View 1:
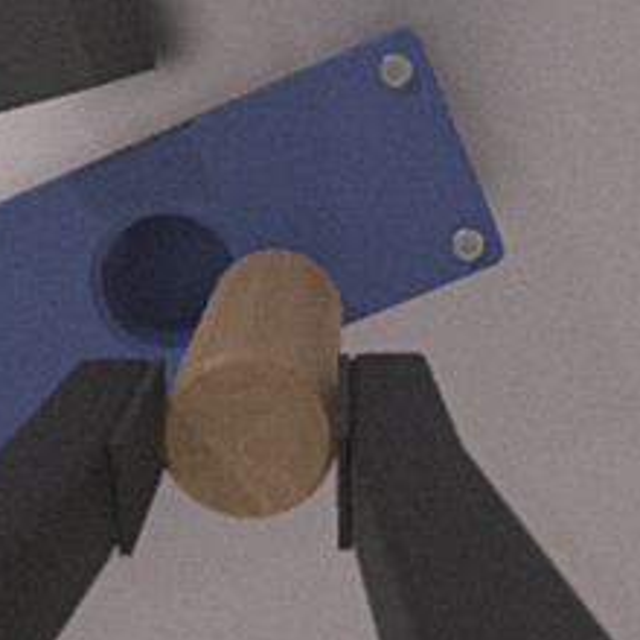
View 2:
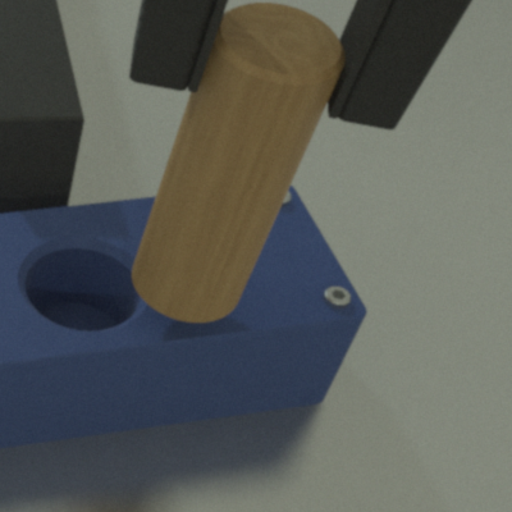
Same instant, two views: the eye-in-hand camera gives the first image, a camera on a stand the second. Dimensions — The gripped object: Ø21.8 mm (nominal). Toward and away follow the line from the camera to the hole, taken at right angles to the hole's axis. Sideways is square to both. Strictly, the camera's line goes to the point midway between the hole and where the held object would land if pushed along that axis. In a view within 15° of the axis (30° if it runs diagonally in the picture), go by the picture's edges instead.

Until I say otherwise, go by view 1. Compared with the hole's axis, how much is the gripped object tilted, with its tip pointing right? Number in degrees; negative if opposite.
-2
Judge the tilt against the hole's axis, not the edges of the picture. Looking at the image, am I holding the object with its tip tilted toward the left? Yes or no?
Yes
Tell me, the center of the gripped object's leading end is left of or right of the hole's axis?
Right
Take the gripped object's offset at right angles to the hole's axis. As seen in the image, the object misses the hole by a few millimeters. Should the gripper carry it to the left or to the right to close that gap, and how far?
To the left, 18.0 mm
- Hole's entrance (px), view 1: (168,284)
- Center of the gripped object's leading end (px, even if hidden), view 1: (277,311)
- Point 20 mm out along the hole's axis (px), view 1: (142,315)
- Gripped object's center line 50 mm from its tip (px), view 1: (253,416)
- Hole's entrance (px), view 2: (83,282)
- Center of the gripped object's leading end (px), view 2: (184,285)
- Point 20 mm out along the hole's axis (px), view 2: (100,209)
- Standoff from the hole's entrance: 6.7 mm
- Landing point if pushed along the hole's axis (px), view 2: (177,308)
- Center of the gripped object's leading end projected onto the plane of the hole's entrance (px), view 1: (281,301)
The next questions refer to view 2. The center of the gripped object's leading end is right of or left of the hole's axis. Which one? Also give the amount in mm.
Right, 19.6 mm
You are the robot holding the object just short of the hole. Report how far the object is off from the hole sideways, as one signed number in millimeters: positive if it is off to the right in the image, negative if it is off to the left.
+19.6 mm
